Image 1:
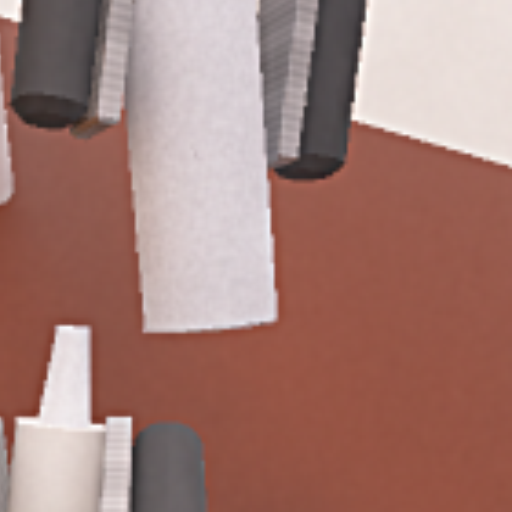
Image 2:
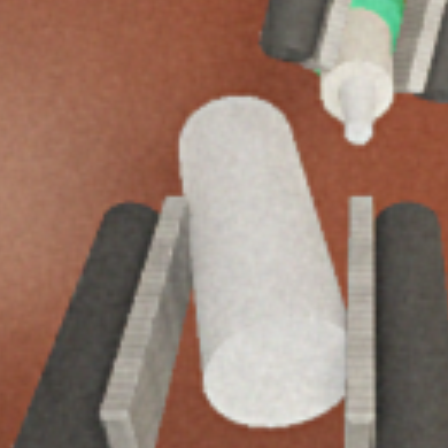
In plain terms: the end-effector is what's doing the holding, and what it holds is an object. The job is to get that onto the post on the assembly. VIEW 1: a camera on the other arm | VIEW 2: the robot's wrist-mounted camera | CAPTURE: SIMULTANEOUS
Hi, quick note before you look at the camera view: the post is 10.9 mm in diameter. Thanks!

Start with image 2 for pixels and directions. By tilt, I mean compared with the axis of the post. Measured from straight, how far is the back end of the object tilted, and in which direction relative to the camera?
2°, toward the camera

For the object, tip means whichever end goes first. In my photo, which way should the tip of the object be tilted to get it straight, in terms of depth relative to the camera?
Toward the camera

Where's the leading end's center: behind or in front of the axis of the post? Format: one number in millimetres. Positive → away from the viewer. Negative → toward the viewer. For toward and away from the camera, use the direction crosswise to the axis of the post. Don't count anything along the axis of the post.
2.1

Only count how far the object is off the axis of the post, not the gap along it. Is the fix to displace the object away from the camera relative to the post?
No
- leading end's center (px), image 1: [210, 326]
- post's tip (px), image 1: [73, 326]
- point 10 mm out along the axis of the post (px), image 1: [82, 228]
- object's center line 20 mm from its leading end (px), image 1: [195, 137]
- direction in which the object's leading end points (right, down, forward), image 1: [0.09, 0.98, 0.15]
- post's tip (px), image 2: [358, 132]
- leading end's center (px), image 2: [235, 144]
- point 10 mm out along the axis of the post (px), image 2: [360, 178]
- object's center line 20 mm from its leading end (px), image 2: [256, 243]
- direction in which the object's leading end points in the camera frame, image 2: [-0.20, -0.57, 0.80]
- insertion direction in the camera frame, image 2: [0.01, -0.59, 0.81]
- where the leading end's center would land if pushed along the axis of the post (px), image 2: [237, 137]
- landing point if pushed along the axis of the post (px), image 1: [209, 340]

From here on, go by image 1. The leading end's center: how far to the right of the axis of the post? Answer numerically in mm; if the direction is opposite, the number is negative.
14.4
